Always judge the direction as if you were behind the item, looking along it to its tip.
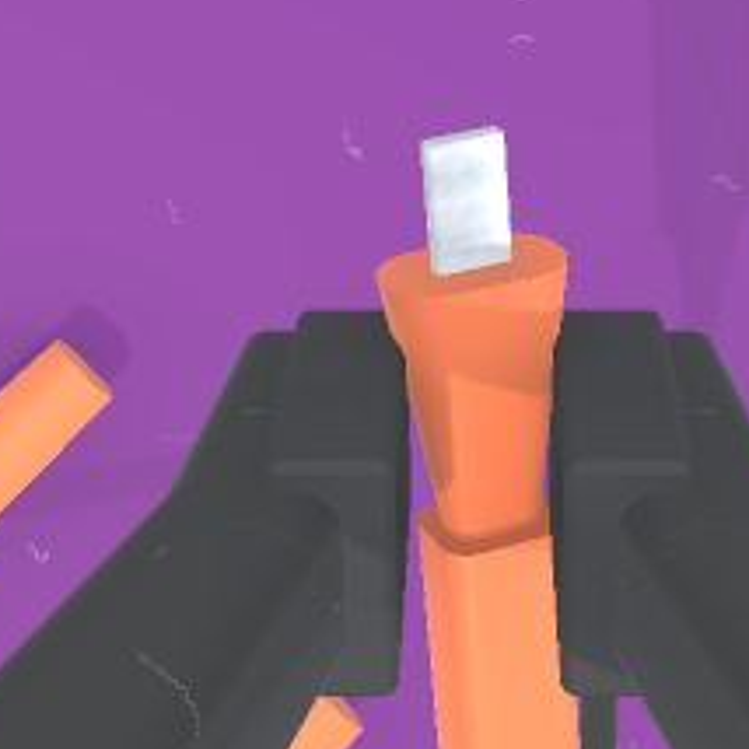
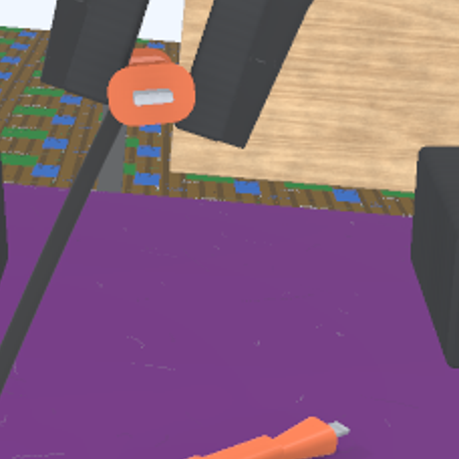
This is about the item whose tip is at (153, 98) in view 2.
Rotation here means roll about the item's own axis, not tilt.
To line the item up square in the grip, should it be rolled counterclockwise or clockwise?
Counterclockwise

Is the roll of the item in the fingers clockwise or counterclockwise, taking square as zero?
Clockwise
